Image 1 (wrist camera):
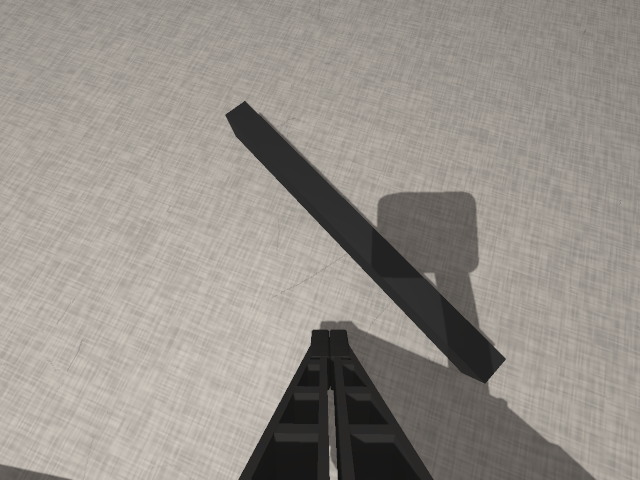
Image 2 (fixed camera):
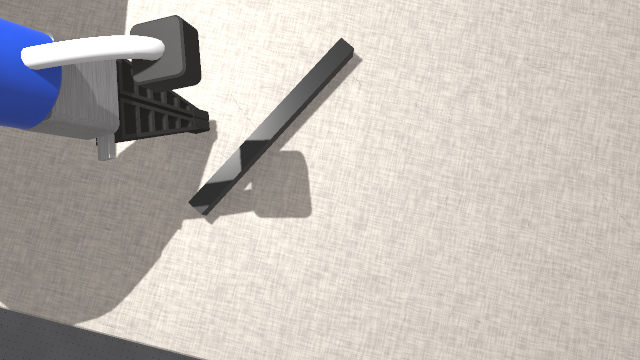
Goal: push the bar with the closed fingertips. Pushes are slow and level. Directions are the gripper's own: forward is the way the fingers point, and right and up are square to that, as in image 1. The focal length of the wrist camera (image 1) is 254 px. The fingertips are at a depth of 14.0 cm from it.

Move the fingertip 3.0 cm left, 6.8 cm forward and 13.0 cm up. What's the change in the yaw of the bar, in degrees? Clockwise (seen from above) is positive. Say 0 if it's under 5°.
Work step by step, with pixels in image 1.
The push goes from (329, 344) to (286, 121).
In image 1, it goes mostly up.
The center of mass is at (344, 226).
The push's line passes left of the center of mass.
Pushing up, left of the center of mass, turns it clockwise.
Answer: 16
